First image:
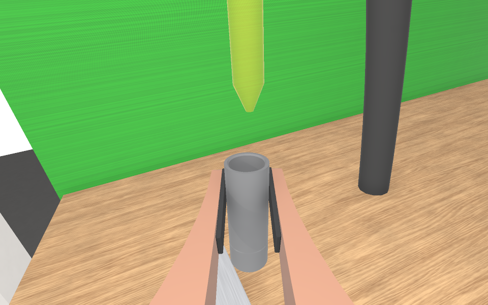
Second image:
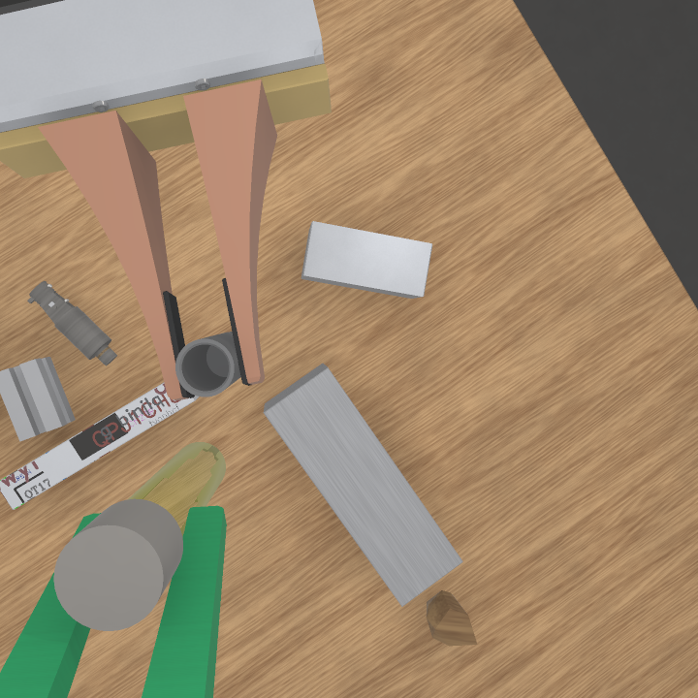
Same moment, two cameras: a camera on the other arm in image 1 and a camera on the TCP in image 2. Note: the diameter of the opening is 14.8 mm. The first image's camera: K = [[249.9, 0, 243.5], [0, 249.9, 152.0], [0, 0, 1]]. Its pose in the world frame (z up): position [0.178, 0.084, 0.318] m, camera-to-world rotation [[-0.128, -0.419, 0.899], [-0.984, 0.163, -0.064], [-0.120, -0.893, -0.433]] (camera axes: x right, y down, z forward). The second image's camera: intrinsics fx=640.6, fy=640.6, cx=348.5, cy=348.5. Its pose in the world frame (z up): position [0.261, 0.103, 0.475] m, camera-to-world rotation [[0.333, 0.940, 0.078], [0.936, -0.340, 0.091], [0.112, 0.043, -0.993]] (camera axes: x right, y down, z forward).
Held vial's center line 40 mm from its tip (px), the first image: (245, 14)
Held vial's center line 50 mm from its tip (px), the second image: (167, 506)
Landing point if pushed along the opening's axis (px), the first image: (250, 138)
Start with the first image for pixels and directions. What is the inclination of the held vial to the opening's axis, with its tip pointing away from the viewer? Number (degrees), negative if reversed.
1
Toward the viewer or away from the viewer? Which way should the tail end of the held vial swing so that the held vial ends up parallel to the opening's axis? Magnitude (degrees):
Away, 1 deg
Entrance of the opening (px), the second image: (204, 368)
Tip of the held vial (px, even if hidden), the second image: (208, 457)
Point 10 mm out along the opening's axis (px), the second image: (198, 371)
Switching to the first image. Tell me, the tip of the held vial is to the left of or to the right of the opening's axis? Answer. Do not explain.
Right
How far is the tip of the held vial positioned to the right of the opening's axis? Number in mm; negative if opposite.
1.8
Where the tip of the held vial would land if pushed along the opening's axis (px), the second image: (216, 446)
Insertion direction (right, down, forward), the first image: [0.03, 0.90, 0.43]
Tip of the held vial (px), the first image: (249, 110)
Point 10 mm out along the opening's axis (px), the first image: (246, 139)
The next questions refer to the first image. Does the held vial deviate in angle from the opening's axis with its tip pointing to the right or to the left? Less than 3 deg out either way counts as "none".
none
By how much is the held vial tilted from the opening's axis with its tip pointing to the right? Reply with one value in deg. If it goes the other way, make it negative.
1
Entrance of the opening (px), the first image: (246, 162)
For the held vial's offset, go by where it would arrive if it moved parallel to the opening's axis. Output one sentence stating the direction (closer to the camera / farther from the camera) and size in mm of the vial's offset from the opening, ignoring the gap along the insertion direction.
The vial is 25.3 mm farther from the camera.
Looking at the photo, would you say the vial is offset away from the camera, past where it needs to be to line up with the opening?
Yes
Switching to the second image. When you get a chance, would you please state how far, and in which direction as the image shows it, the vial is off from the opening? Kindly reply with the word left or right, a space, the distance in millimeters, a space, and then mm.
right 3.4 mm
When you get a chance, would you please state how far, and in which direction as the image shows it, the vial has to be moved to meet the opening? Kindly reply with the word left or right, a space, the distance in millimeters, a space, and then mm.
left 3.4 mm
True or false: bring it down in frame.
False
